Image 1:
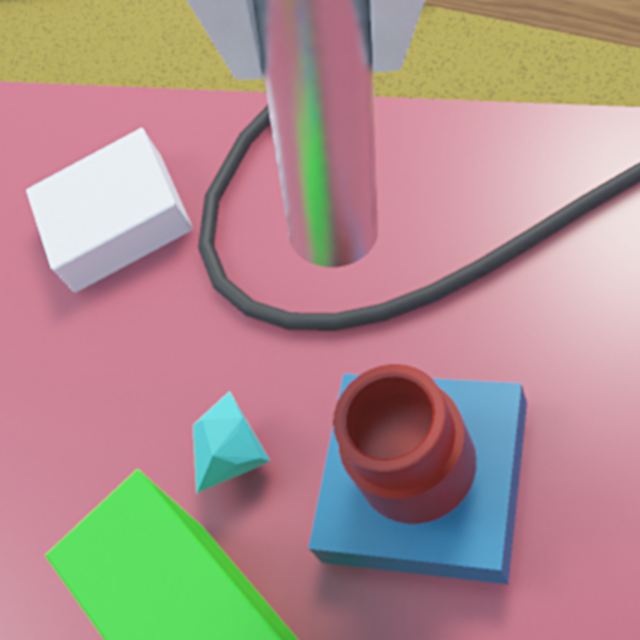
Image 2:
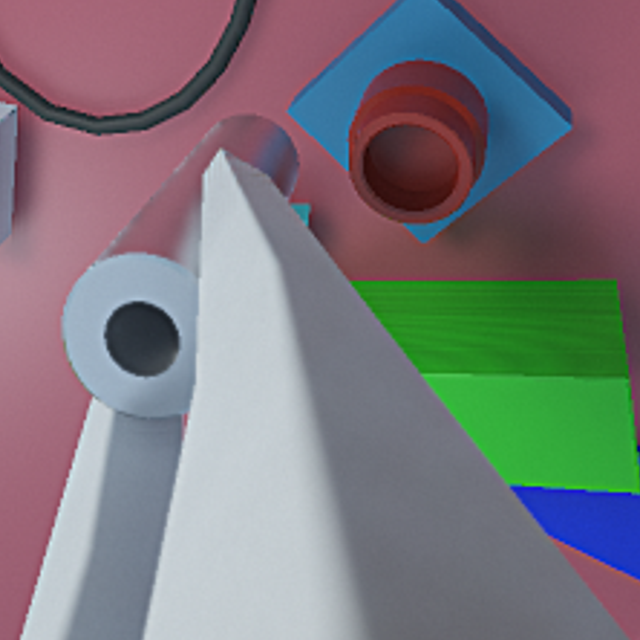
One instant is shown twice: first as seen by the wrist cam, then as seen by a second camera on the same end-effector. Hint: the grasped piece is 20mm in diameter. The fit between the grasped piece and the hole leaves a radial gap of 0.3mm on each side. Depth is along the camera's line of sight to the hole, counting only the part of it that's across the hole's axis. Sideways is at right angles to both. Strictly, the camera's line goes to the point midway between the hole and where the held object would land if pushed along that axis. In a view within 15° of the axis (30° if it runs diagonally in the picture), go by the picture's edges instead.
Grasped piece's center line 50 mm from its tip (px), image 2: (201, 241)
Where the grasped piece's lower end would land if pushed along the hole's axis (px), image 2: (283, 104)
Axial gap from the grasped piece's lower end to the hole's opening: 0.033 m
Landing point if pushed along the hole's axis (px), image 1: (370, 303)
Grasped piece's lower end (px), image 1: (333, 230)
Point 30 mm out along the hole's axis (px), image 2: (392, 234)
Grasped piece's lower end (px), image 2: (248, 164)
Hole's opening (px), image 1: (388, 415)
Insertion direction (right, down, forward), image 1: [0.28, 0.54, 0.79]
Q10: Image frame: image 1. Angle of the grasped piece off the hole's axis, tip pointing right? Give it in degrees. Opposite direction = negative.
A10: -12.1
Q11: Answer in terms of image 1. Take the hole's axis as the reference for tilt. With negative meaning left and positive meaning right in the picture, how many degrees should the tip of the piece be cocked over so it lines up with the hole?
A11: 12.1°
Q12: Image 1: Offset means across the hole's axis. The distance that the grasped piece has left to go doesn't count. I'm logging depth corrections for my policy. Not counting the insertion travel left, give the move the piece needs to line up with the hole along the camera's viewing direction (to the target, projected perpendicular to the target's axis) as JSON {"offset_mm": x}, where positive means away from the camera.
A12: {"offset_mm": -29}
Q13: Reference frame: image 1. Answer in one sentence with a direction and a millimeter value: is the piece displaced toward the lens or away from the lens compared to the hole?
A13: It is displaced 29 mm away from the lens.
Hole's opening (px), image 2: (409, 170)
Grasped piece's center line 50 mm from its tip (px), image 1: (318, 71)
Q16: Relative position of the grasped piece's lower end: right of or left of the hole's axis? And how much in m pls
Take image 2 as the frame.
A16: Left, 0.030 m
